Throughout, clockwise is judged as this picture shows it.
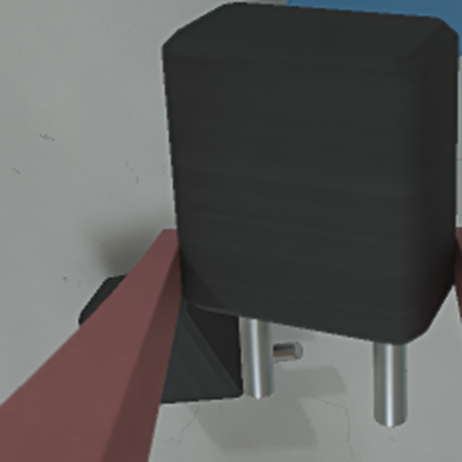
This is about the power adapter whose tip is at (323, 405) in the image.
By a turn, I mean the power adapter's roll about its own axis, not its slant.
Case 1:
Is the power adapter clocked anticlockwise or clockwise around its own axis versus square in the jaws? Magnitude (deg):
Clockwise, 22 deg
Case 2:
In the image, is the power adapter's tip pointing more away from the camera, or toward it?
Away
